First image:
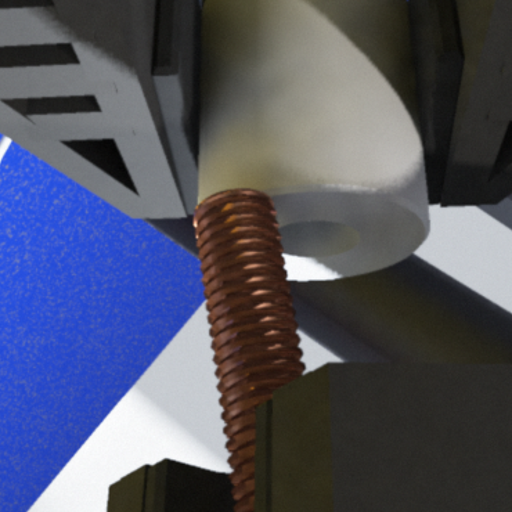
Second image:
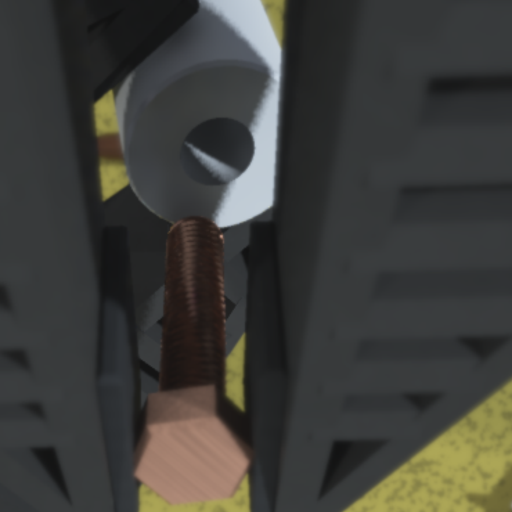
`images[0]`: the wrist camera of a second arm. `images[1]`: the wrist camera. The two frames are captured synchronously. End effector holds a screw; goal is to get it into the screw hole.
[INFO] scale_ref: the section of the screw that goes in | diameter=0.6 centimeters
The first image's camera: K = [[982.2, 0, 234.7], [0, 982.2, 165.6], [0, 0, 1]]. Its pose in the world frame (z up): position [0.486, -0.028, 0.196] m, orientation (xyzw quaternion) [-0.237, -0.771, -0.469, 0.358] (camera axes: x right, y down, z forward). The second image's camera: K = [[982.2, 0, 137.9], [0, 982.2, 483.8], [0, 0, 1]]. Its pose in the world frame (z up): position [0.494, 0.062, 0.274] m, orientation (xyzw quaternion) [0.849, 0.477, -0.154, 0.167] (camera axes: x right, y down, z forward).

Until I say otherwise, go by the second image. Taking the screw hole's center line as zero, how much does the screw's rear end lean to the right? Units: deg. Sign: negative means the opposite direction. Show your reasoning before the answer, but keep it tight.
Leading end at x=195, y=239
30 mm back along its center line: x=191, y=441
If it were straight, that would be at x=245, y=454
The difference has a component of 47.8 px to the left
At about 12.05 px/mm, that's 47.8 / 12.05 = 4.0 mm
Its rear end leans asin(4.0 / 30) = 8° that way, so its leading end points to the right
Answer: -8
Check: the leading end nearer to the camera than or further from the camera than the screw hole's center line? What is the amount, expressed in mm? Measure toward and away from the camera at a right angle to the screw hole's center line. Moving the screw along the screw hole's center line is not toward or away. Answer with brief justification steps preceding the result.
The second image: leading end at x=195, y=239, screw hole at x=217, y=152
The first image: leading end at x=233, y=208, screw hole at x=313, y=240
Let g be the gap along the axis, d the offset away from the second image's camera, and s the offset to the right in the second image
s ≈ -4.3 mm
In the second image it looks 7.4 mm out along the axis: 0.54 g + 0.84 d + 0.03 s = 7.4
In the first image it looks -2.5 mm out along the axis: 0.92 g - 0.19 d + 0.35 s = -2.5
Solving: g = 0.7 mm, d = 8.5 mm
Answer: 8.5 mm further
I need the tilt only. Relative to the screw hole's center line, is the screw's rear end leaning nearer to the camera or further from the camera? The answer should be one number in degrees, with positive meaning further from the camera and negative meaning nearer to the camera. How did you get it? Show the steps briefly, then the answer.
Leading end at x=195, y=239
30 mm back along its center line: x=191, y=441
If it were straight, that would be at x=245, y=454
The difference has a component of 22.7 px nearer to the camera
At about 7.9 px/mm, that's 22.7 / 7.9 = 2.9 mm
Its rear end leans asin(2.9 / 30) = 6° that way, so its leading end points further from the camera
Answer: -6
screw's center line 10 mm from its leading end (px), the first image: x=255, y=338
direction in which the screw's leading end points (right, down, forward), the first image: [-0.14, -0.84, 0.53]
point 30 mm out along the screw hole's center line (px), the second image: x=278, y=365
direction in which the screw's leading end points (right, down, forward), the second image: [0.05, -0.73, 0.68]
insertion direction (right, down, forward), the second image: [-0.10, -0.76, 0.64]
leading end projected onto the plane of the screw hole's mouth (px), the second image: x=194, y=235
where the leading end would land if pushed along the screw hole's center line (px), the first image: x=233, y=199
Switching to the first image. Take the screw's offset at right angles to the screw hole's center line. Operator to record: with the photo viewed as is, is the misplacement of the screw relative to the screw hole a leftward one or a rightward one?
Leftward
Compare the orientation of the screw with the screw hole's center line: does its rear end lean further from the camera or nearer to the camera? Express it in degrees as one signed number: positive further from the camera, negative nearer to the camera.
-5
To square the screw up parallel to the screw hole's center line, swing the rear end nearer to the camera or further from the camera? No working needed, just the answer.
further
